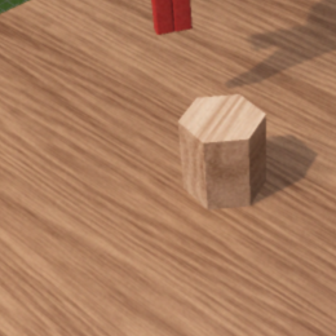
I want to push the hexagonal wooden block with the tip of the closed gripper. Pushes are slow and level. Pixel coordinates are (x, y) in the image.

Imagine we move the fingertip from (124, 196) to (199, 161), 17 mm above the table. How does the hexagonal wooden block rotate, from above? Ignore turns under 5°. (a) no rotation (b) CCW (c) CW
c
